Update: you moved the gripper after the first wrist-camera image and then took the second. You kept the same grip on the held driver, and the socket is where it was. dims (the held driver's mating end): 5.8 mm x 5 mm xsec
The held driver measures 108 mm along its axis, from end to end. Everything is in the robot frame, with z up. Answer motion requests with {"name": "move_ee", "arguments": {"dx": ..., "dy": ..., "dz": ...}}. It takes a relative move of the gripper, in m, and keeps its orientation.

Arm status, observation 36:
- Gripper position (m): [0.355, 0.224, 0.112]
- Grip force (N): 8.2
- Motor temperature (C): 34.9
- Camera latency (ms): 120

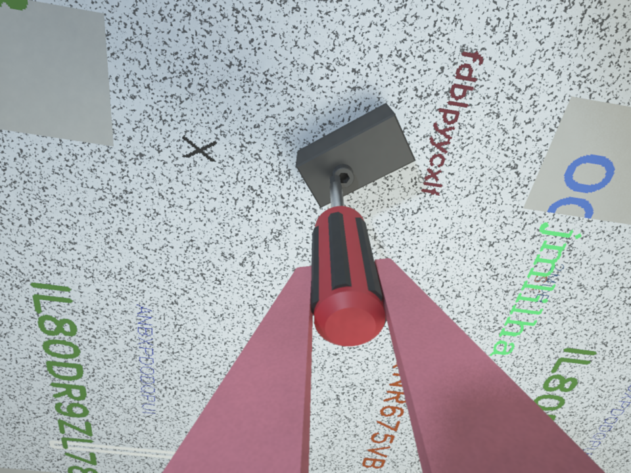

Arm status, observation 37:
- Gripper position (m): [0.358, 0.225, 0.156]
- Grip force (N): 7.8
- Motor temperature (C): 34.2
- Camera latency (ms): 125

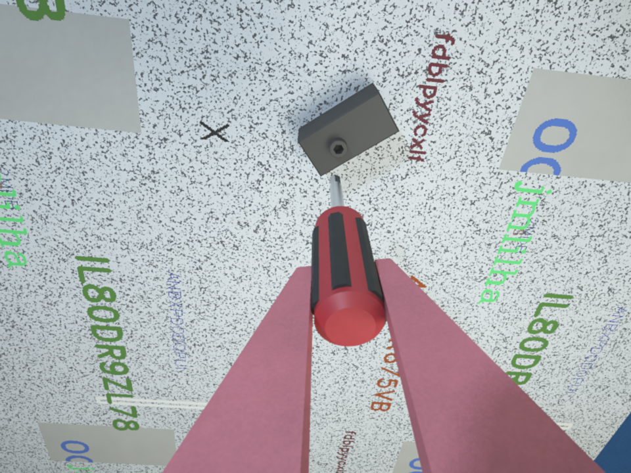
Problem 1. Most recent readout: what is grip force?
7.8 N
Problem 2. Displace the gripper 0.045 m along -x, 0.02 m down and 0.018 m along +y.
{"name": "move_ee", "arguments": {"dx": -0.045, "dy": 0.018, "dz": -0.020}}
